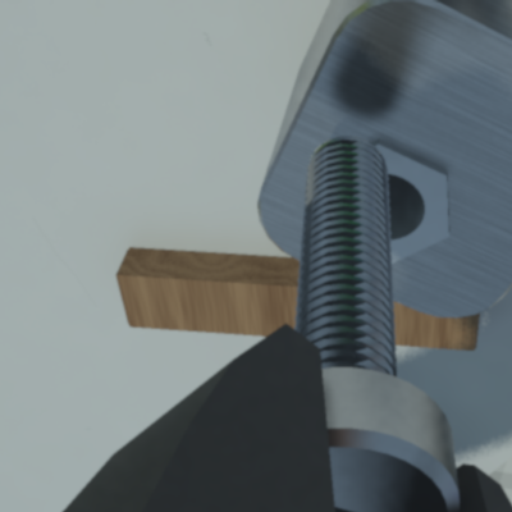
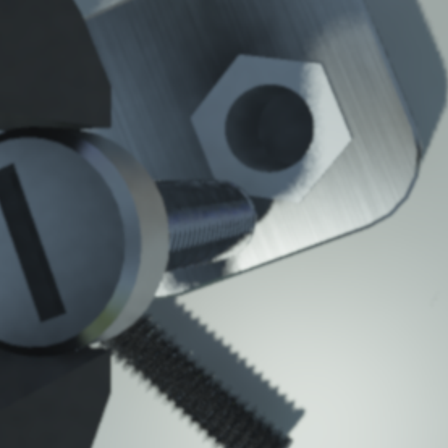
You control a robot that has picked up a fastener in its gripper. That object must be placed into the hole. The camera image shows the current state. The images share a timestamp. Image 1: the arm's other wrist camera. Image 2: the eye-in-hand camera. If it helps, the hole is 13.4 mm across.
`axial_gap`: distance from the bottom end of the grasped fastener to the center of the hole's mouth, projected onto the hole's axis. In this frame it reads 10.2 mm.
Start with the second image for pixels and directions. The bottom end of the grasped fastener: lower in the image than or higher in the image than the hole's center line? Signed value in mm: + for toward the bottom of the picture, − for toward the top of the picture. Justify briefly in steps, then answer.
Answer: Leading end at (217, 219), hole at (269, 128)
Gap along the axis ≈ 10.2 mm
Pushed straight in, it lands at (228, 214)
Its miss has a component of 87.0 px toward the bottom of the picture
Scale that way ≈ 6.56 px/mm
Offset = 87.0 / 6.56 = 13.3 mm
=> 13.3
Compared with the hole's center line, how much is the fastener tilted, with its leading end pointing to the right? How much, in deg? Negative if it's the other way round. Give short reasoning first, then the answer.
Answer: Leading end at (217, 219)
50 mm back along its center line: (85, 235)
If it were straight, that would be at (140, 254)
The difference has a component of 56.5 px to the left
At about 9.06 px/mm, that's 56.5 / 9.06 = 6.2 mm
Its rear end leans asin(6.2 / 50) = 7° that way, so its leading end points to the right
=> 7
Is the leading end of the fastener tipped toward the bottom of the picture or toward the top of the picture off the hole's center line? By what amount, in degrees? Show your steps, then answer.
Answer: Leading end at (217, 219)
50 mm back along its center line: (85, 235)
If it were straight, that would be at (140, 254)
The difference has a component of 16.6 px toward the top of the picture
At about 9.26 px/mm, that's 16.6 / 9.26 = 1.8 mm
Its rear end leans asin(1.8 / 50) = 2° that way, so its leading end points toward the bottom of the picture
=> down, 2 deg
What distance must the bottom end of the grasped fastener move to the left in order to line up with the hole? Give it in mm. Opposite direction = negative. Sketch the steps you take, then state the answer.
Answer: Leading end at (217, 219), hole at (269, 128)
Gap along the axis ≈ 10.2 mm
Pushed straight in, it lands at (228, 214)
Its miss has a component of 39.5 px to the left
Scale that way ≈ 6.65 px/mm
Offset = 39.5 / 6.65 = 5.9 mm
=> -5.9
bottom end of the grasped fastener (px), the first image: (347, 170)
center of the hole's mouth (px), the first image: (384, 207)
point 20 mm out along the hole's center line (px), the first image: (371, 287)
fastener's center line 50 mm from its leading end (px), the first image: (343, 411)
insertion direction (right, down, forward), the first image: [0.10, -0.70, 0.70]
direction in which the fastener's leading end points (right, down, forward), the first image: [-0.01, -0.66, 0.75]
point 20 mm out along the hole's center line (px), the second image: (250, 128)
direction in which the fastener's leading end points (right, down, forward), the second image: [0.46, -0.01, 0.89]
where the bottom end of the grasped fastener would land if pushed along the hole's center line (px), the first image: (355, 133)
